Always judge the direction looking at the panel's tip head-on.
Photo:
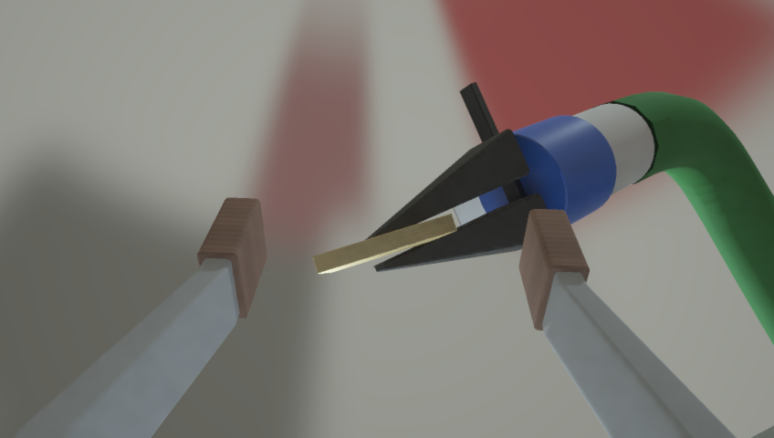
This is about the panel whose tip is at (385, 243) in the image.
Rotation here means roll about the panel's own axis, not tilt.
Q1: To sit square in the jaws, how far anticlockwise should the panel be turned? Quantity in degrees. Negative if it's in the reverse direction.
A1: 7

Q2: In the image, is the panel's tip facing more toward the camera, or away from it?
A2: Toward

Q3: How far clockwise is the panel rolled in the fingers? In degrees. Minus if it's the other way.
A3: 7
